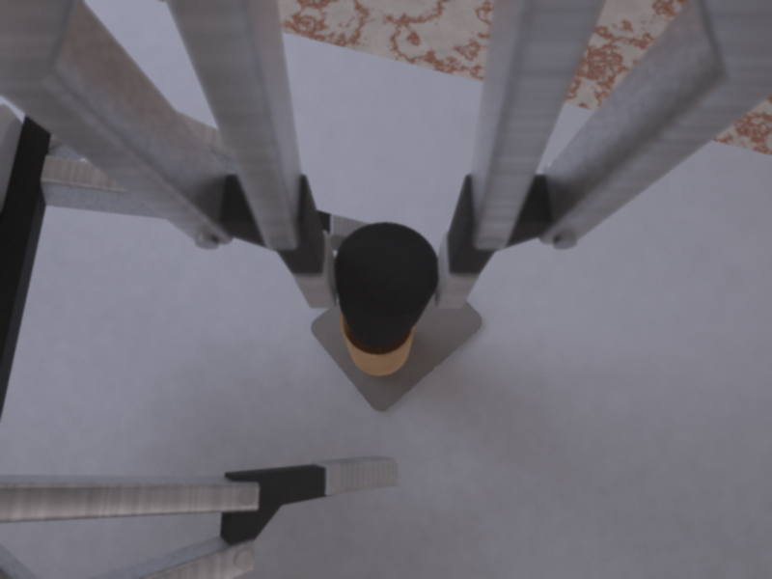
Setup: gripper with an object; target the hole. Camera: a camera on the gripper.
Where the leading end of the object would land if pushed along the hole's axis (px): (378, 330)
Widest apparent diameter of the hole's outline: 70 px
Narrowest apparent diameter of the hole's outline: 67 px
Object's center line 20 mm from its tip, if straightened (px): (376, 304)
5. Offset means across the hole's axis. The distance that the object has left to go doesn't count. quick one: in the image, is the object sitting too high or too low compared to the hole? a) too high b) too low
b
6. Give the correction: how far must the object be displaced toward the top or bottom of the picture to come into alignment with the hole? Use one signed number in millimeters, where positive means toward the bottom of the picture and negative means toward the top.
-4.7 mm
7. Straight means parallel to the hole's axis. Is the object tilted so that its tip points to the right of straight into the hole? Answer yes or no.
no
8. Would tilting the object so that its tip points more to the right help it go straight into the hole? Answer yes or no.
yes
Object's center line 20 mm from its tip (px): (381, 299)
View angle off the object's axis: 20.5°
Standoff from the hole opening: 1.70 cm
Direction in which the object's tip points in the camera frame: [-0.08, 0.41, 0.91]
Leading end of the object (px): (377, 319)
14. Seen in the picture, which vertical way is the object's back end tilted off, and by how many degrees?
Up, 4.6°
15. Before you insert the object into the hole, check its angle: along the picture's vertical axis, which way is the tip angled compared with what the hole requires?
Down
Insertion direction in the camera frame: [0.00, 0.34, 0.94]
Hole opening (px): (377, 319)
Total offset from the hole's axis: 0.47 cm
